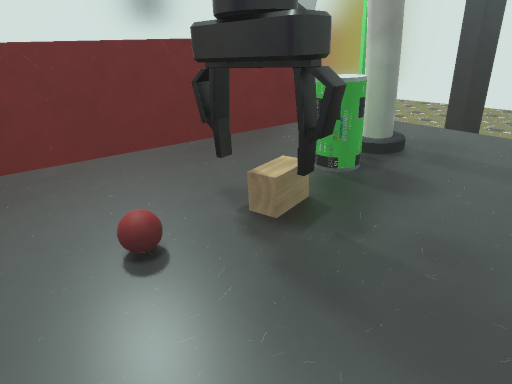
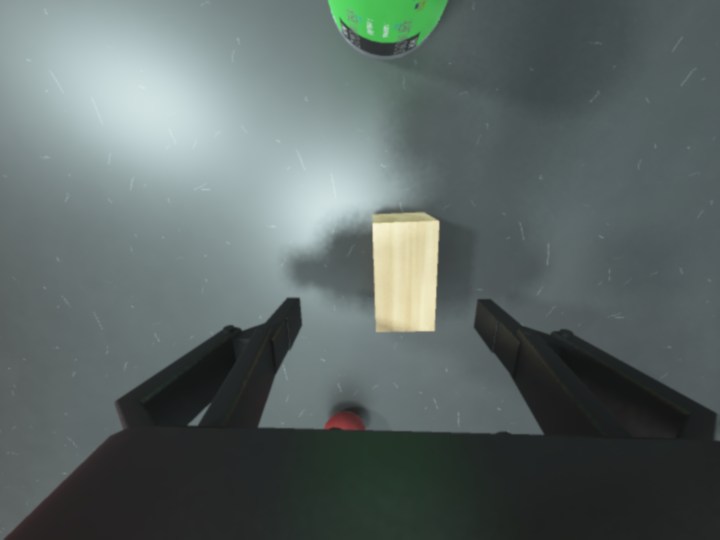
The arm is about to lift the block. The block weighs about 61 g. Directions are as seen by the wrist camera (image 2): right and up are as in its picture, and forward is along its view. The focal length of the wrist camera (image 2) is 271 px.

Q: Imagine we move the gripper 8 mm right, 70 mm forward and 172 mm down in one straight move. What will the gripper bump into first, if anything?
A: Nothing
